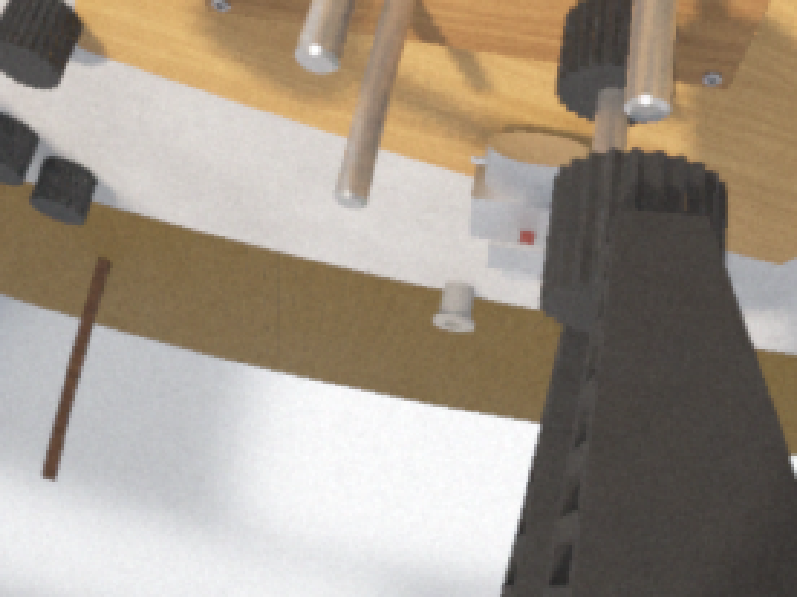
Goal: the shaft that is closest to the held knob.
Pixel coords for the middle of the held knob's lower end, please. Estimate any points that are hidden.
(640, 189)
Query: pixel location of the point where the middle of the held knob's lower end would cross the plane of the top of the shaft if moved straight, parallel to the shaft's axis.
(644, 126)
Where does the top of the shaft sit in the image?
(647, 113)
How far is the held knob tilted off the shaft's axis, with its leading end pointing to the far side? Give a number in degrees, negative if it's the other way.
0
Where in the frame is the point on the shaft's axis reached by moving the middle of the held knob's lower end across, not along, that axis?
(642, 177)
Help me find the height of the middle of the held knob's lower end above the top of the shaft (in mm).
11.0 mm
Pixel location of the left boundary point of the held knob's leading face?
(560, 183)
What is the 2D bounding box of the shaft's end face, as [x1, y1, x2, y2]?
[628, 103, 665, 123]
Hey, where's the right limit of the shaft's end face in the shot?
(665, 115)
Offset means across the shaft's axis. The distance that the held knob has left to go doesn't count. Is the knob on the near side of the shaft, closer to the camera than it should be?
No
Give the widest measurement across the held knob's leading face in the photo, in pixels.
161 px
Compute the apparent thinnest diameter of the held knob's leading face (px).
72 px
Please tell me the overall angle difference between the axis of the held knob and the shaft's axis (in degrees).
0 deg
